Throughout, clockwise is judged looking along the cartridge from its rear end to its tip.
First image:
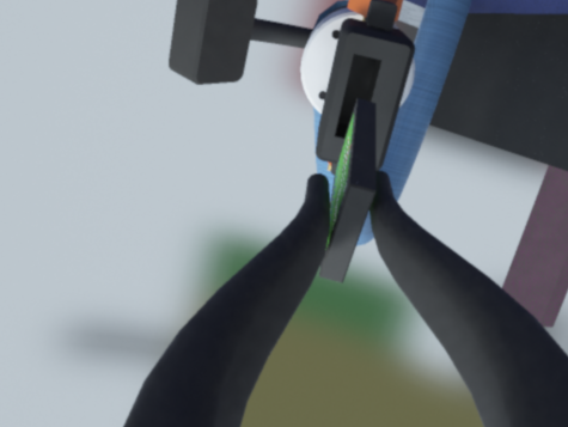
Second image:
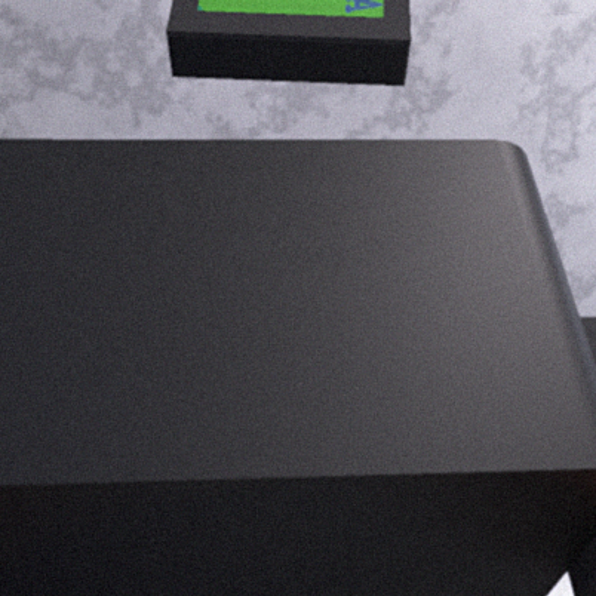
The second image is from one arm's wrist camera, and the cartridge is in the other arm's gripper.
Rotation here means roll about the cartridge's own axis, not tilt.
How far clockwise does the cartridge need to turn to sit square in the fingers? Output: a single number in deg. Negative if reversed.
-18
